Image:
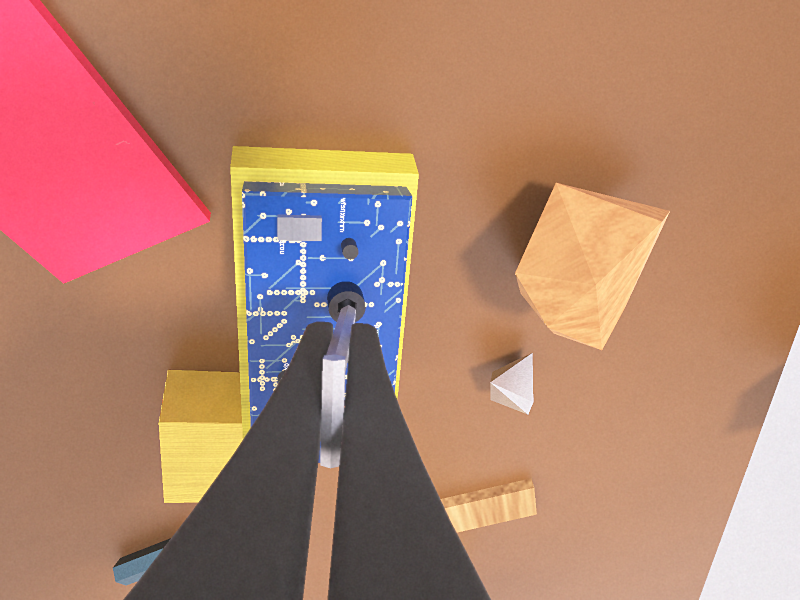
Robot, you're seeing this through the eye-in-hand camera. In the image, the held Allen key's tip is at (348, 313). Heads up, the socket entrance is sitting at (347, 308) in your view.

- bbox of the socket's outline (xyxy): [338, 300, 355, 316]
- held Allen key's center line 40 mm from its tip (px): (336, 361)
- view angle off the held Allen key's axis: 12°
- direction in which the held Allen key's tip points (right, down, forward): [-0.04, -0.18, 0.98]
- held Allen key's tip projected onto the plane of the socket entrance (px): (347, 307)

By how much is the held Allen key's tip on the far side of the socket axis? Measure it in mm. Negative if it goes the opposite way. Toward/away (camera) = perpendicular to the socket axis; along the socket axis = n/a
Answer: -0.2

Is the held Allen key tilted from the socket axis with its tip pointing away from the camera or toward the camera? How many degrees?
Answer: away, 17°

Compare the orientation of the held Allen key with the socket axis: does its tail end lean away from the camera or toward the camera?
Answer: toward

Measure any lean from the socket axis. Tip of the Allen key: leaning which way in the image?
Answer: Right

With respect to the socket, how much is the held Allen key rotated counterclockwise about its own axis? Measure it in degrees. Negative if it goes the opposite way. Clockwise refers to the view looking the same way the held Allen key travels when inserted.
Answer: 0

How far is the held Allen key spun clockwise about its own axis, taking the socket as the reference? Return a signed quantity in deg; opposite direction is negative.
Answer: 0
